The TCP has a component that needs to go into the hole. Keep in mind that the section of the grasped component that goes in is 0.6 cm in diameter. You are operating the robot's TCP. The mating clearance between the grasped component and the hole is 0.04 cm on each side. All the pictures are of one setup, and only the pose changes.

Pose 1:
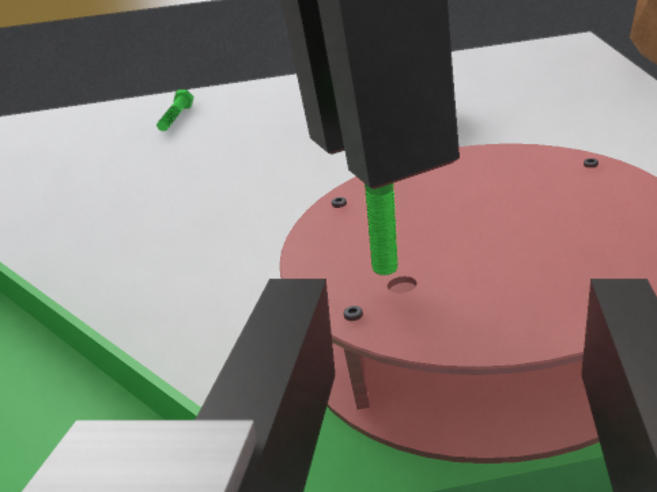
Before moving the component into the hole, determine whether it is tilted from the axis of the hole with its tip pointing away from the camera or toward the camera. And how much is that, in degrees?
away, 9°
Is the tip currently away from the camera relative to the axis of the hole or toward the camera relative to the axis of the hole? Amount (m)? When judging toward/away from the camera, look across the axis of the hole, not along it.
away, 0.0006 m
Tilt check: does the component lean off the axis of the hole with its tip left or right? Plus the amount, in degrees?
left, 4°
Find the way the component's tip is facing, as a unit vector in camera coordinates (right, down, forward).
[-0.02, 0.70, 0.71]

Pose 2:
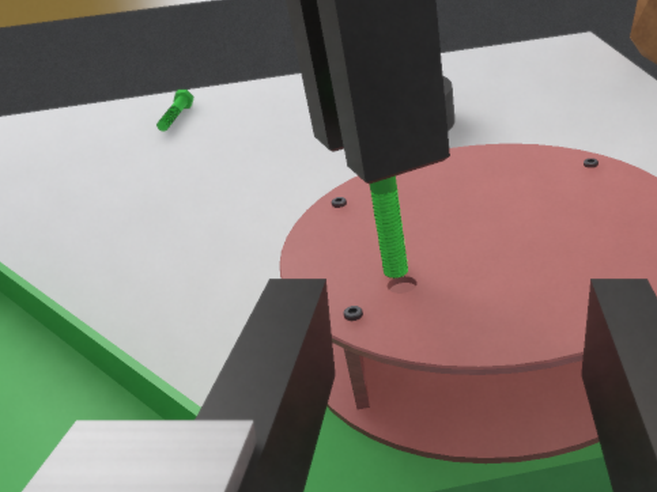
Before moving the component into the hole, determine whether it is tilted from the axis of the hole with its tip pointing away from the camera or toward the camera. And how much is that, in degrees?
0°
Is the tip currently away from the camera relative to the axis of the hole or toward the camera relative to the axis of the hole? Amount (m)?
away, 0.0055 m
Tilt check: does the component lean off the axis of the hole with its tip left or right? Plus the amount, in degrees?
0°
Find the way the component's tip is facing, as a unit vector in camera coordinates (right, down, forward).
[0.07, 0.79, 0.60]

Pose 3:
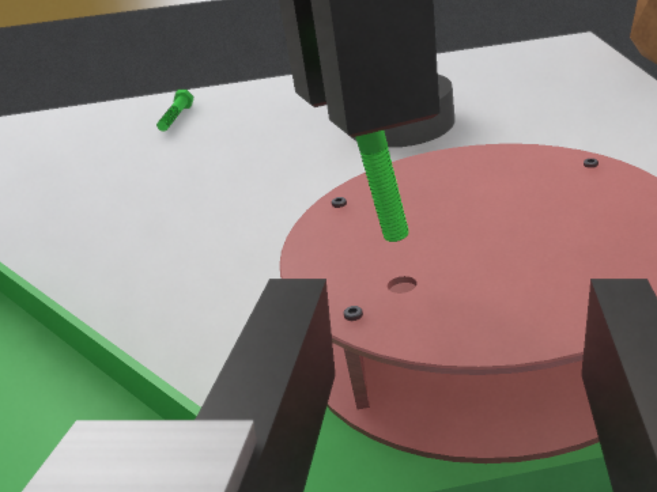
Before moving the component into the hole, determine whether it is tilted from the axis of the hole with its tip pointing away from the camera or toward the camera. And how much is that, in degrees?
away, 3°
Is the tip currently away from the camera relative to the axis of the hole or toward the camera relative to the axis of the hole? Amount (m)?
away, 0.0032 m
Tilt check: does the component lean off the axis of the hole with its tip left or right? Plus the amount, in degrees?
right, 6°
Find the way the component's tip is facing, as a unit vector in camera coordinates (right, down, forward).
[0.16, 0.75, 0.65]

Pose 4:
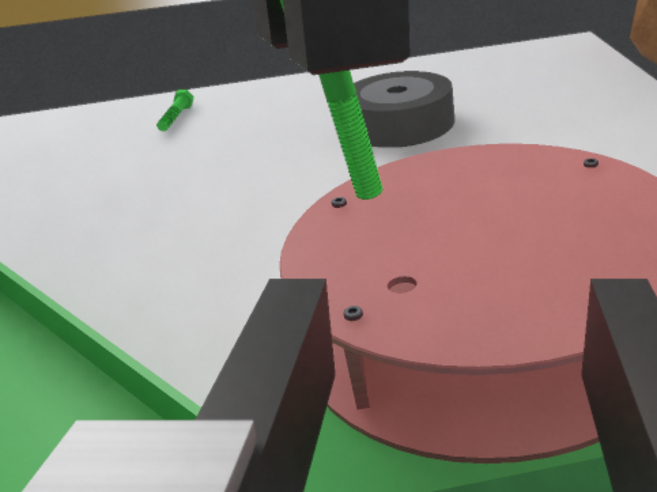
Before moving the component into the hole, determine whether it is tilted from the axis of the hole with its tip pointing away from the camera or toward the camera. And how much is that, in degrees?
away, 4°
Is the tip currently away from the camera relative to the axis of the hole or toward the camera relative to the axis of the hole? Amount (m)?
away, 0.0011 m
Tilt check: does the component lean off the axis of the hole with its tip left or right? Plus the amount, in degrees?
right, 6°
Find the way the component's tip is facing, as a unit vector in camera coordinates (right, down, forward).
[0.17, 0.74, 0.66]

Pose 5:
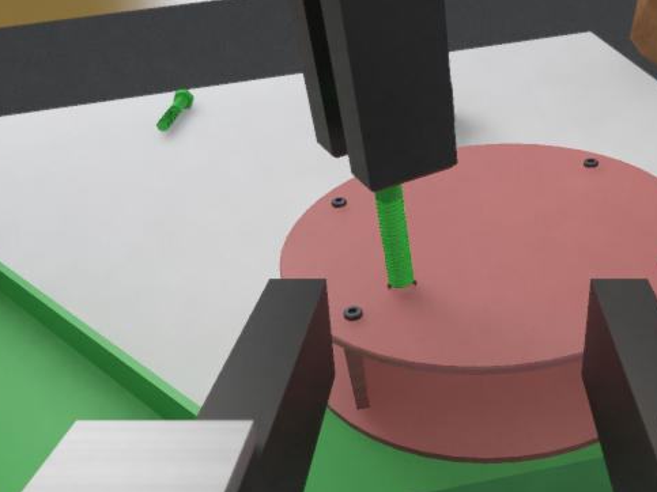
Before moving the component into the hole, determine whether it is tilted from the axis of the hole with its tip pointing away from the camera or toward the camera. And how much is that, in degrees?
0°
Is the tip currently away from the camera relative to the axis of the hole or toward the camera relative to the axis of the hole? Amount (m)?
0.0000 m
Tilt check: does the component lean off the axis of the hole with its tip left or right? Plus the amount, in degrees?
0°
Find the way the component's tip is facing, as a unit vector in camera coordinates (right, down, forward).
[0.07, 0.80, 0.60]

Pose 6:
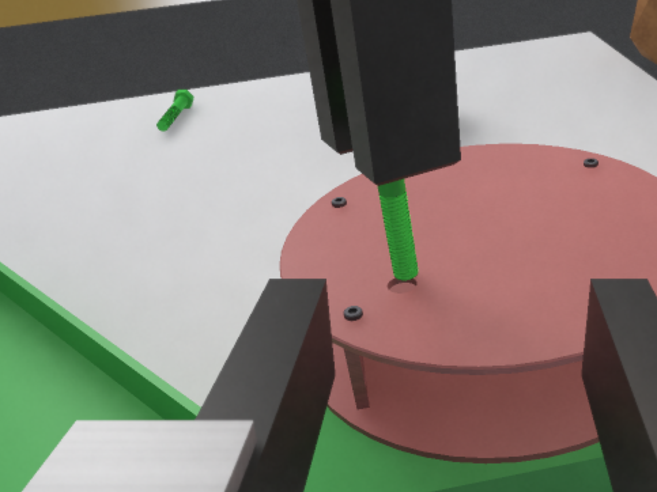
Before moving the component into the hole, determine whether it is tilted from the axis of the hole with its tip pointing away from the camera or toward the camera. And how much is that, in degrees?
away, 2°
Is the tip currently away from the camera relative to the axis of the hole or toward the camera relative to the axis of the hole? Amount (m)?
away, 0.0030 m
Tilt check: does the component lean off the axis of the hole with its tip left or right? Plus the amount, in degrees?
right, 1°
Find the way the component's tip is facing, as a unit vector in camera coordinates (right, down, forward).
[0.09, 0.77, 0.63]

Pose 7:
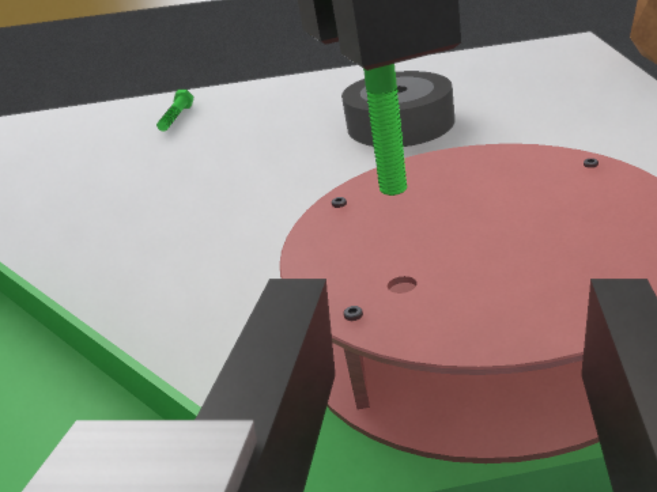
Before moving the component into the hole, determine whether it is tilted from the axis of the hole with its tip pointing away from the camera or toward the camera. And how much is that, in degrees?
away, 4°
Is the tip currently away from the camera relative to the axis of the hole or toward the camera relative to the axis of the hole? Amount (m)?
toward, 0.0003 m
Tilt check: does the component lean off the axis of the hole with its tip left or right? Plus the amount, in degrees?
left, 1°
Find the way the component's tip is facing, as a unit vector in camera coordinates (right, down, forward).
[0.04, 0.76, 0.65]
